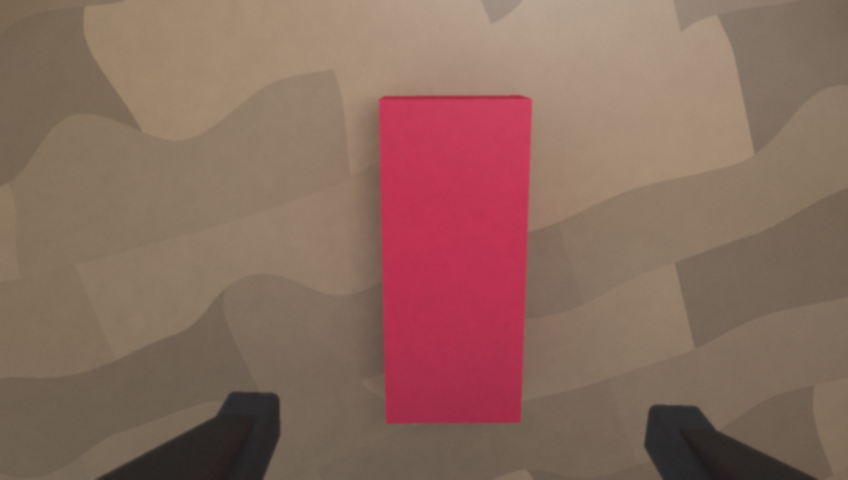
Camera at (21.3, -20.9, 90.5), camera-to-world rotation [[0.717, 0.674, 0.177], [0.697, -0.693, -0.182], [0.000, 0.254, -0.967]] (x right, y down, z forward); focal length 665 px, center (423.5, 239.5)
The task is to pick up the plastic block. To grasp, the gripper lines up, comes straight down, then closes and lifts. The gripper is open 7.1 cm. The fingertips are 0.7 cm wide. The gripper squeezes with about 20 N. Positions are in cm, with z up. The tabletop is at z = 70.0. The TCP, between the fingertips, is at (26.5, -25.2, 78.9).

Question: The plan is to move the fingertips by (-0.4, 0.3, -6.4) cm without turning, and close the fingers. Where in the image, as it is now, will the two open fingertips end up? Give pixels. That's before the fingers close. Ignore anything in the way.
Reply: (325, 286) and (573, 294)

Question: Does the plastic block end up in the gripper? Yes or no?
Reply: No
